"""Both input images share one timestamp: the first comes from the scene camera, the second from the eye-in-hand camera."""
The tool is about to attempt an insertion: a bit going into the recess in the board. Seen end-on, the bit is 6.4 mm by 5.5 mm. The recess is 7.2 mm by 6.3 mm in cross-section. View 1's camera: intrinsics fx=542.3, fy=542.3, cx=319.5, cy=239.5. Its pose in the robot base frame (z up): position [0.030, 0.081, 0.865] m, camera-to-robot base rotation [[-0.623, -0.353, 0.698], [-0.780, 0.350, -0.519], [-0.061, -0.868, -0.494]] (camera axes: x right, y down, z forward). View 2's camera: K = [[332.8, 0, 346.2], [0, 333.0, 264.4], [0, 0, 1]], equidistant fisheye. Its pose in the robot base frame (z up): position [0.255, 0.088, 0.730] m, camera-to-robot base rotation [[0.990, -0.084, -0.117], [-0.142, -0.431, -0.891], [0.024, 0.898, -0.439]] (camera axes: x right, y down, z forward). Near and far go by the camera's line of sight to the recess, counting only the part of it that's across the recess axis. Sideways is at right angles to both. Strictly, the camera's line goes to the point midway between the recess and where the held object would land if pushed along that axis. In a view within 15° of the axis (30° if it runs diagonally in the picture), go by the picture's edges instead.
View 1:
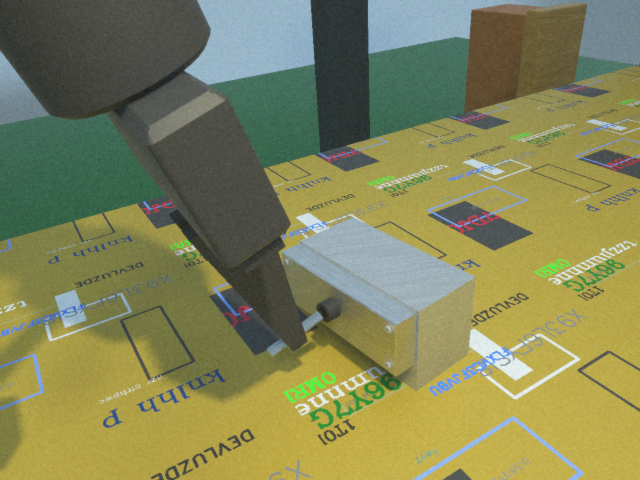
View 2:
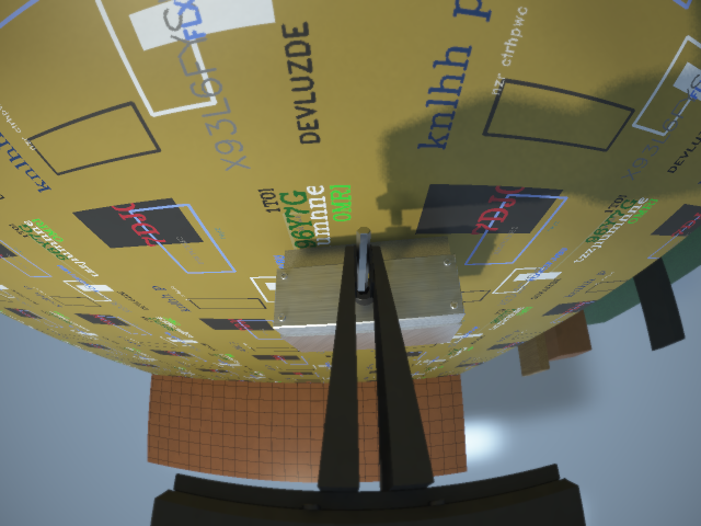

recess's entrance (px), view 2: (363, 288)
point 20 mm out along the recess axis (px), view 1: (296, 327)
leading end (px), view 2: (361, 287)
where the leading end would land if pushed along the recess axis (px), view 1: (323, 313)
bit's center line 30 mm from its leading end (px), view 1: (280, 345)
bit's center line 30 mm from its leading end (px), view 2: (363, 243)
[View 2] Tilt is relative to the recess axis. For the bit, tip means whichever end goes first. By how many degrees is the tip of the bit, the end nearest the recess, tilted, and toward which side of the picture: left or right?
12° to the left
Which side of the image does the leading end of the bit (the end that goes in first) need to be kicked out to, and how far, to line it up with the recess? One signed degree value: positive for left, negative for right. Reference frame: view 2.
-12°
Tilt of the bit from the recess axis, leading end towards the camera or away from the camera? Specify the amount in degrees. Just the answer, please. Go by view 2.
towards, 18 degrees
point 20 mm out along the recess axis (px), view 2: (359, 272)
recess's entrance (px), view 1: (322, 313)
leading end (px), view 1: (320, 314)
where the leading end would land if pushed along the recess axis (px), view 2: (361, 289)
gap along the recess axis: 2.3 mm
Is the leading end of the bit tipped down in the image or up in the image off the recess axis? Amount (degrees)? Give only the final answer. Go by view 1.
up, 8 degrees
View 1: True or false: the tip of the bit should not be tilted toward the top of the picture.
True
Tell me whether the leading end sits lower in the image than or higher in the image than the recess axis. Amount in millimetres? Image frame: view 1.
lower, 0.4 mm
